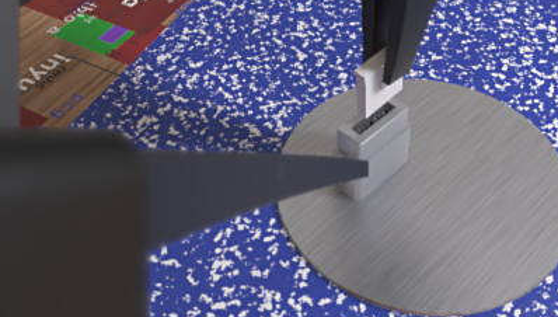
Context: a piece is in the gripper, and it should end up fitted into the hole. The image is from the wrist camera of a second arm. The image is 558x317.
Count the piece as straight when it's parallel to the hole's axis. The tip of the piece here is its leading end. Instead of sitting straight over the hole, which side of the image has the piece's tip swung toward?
Right

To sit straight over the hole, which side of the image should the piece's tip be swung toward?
Left

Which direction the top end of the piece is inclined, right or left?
It is inclined to the left.

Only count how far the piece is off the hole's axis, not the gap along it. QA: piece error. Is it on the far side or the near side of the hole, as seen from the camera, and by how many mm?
Far side, 4.6 mm

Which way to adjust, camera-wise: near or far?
Near.

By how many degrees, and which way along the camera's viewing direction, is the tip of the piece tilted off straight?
4° away from the camera

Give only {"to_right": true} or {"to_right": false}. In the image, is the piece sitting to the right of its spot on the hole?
{"to_right": true}

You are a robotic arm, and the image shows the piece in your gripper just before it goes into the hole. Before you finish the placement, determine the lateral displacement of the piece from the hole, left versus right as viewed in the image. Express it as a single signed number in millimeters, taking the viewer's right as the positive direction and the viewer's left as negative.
+2.2 mm

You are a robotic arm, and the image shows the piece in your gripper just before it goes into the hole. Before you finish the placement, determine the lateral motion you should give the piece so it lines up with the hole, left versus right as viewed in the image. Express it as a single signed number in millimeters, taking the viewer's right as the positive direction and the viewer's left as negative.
-2.2 mm
